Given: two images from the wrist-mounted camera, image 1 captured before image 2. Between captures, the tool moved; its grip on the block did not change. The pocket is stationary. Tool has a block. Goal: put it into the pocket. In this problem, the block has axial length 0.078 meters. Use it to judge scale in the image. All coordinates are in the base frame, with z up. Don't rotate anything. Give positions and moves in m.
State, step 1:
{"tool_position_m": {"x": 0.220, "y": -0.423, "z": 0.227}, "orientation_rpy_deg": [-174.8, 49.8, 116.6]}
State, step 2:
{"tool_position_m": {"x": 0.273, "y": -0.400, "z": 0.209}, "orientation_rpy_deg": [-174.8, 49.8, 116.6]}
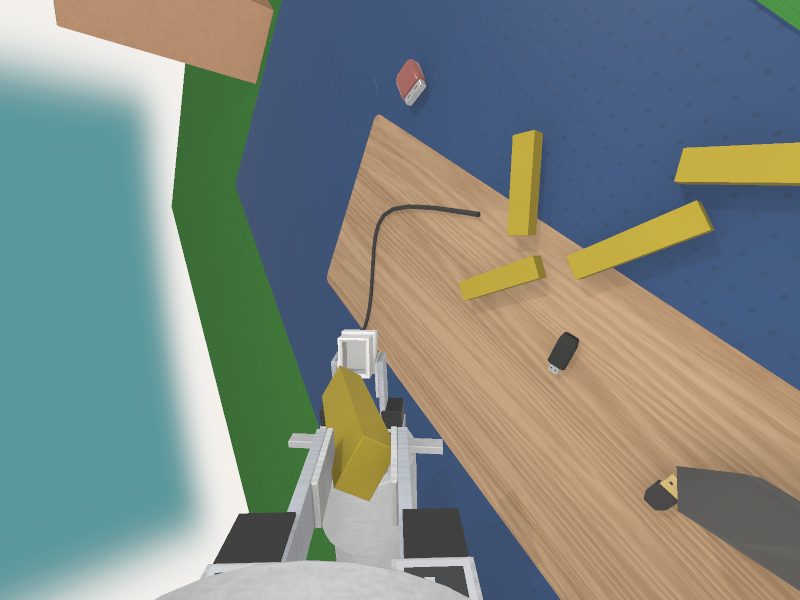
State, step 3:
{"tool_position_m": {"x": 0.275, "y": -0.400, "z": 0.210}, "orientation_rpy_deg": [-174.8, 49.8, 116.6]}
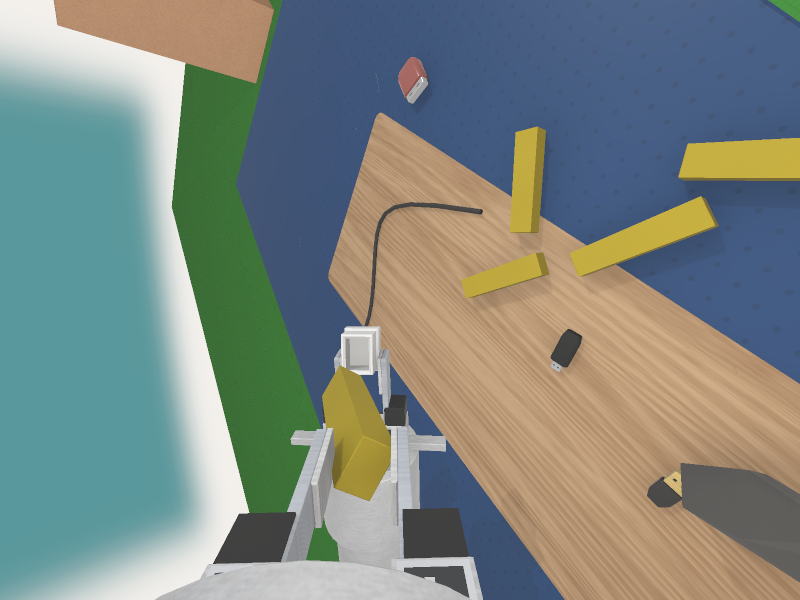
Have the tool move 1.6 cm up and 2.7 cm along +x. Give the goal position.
{"x": 0.302, "y": -0.400, "z": 0.226}

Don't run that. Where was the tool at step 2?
{"x": 0.273, "y": -0.400, "z": 0.209}
